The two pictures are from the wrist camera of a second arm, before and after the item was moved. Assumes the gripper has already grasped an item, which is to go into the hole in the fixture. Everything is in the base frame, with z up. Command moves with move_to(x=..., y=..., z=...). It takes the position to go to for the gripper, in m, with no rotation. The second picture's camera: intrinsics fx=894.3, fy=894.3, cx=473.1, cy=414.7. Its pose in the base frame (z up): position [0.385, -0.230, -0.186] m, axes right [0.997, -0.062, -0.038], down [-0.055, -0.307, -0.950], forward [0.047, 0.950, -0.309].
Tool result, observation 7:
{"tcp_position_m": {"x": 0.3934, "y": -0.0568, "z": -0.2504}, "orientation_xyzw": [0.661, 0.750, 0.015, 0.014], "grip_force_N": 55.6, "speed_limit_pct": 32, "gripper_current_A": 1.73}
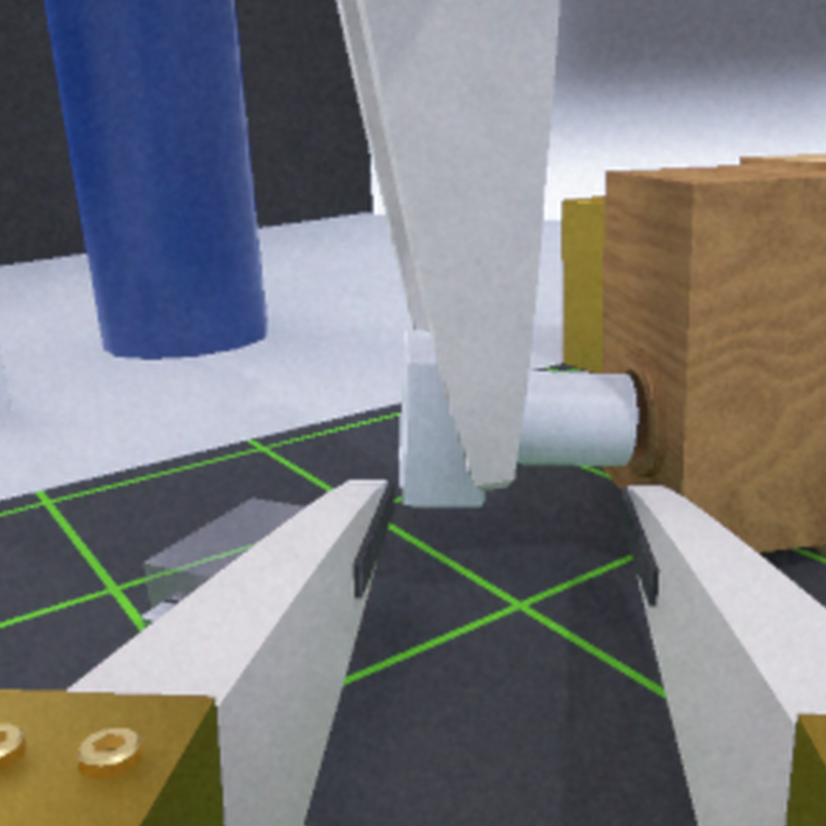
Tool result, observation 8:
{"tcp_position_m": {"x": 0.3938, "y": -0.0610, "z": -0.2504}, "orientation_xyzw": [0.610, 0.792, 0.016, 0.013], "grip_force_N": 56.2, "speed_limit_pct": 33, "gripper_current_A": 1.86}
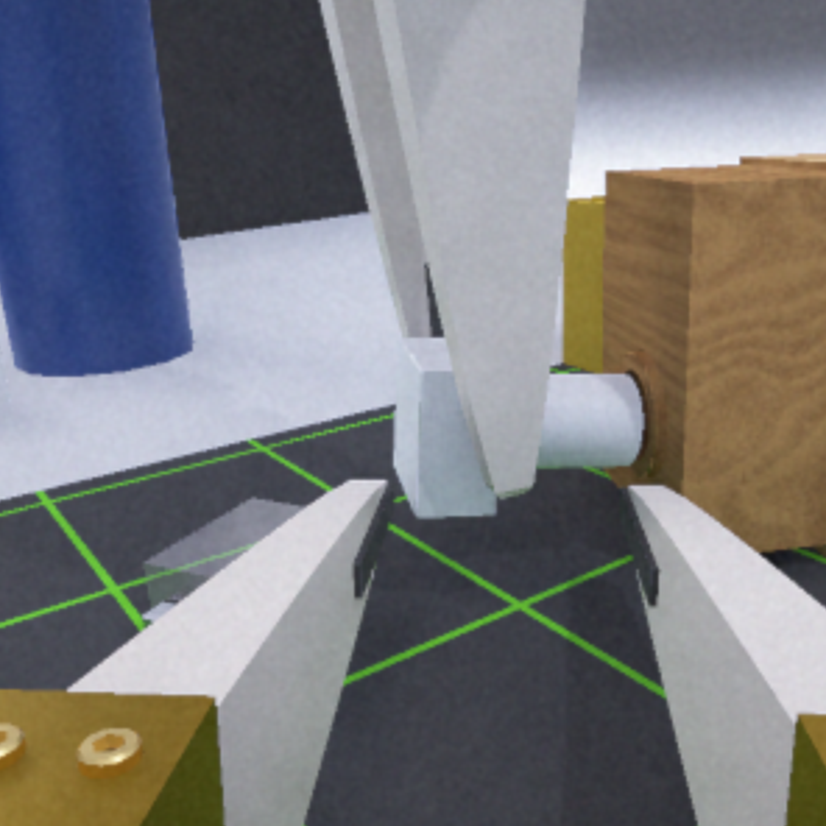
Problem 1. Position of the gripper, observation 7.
{"x": 0.3934, "y": -0.0568, "z": -0.2504}

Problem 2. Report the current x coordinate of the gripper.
0.3938
